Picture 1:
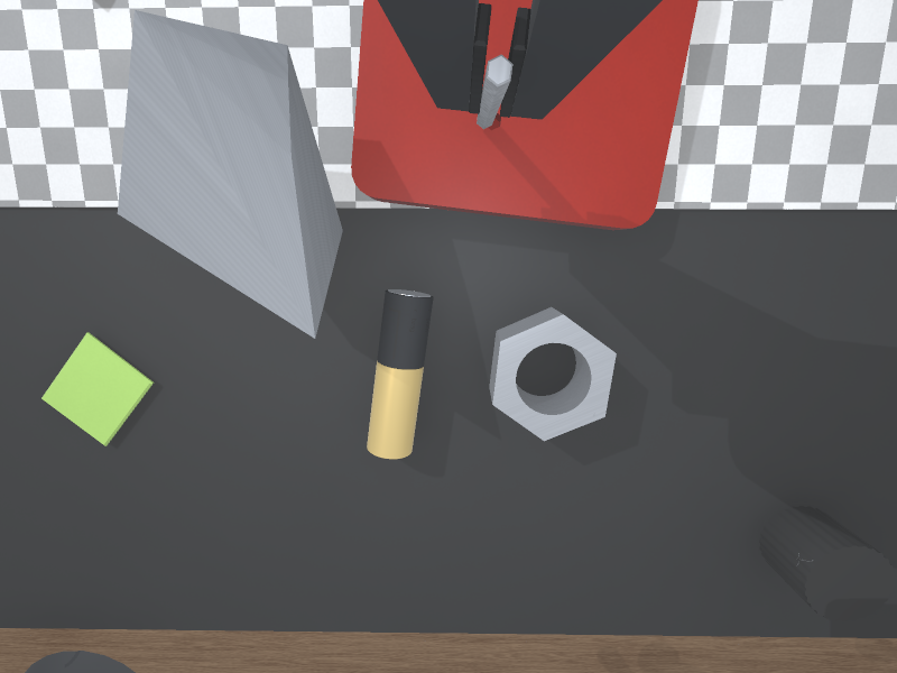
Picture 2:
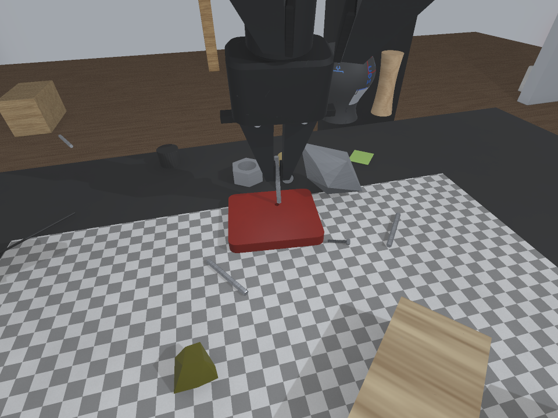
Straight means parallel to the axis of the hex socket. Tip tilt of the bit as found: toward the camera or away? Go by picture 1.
As found, the tip is tilted 7° away from the camera.

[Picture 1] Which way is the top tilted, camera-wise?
Toward the camera.

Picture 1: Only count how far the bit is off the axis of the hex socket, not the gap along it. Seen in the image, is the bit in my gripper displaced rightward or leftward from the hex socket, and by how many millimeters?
Leftward, 2.1 mm

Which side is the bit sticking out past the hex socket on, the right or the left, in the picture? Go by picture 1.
left

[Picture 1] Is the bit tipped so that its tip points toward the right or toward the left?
Its tip points toward the left.

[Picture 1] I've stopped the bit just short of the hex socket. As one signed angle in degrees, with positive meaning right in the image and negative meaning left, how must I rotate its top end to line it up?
-2°

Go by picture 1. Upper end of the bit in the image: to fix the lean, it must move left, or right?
left

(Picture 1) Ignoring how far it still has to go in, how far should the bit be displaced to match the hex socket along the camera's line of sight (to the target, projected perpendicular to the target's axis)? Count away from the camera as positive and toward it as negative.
+0.7 mm

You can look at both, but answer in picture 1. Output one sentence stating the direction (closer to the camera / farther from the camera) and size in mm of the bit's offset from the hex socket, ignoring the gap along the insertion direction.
The bit is 0.7 mm closer to the camera.
